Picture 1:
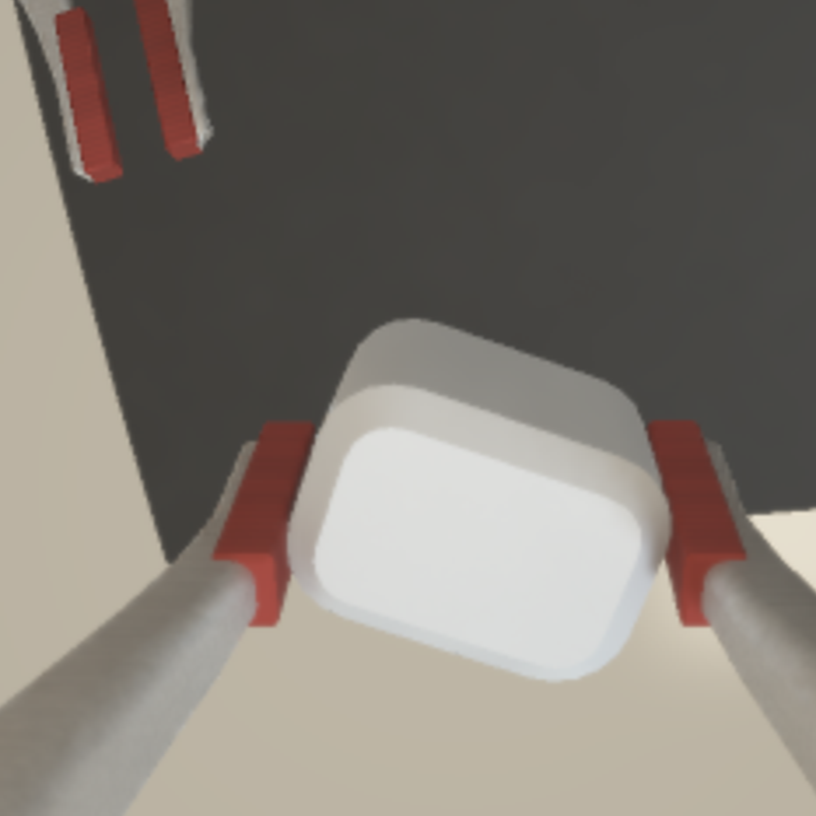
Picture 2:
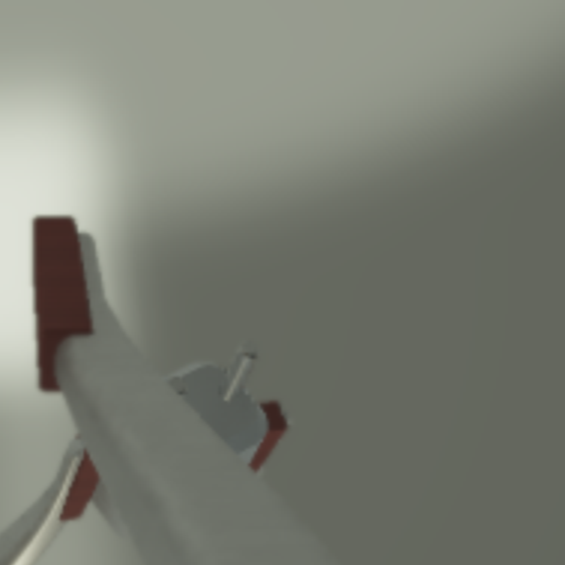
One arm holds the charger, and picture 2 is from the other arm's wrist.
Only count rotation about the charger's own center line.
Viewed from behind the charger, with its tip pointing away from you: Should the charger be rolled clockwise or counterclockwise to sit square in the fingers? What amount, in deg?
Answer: 19° counterclockwise
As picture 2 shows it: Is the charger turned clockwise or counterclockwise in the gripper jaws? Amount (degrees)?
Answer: 19° counterclockwise
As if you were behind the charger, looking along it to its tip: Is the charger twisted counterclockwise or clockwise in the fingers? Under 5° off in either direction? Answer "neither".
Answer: clockwise
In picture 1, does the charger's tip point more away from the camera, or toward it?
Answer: away
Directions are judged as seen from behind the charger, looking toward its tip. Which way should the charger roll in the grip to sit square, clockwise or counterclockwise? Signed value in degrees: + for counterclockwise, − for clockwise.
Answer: 19
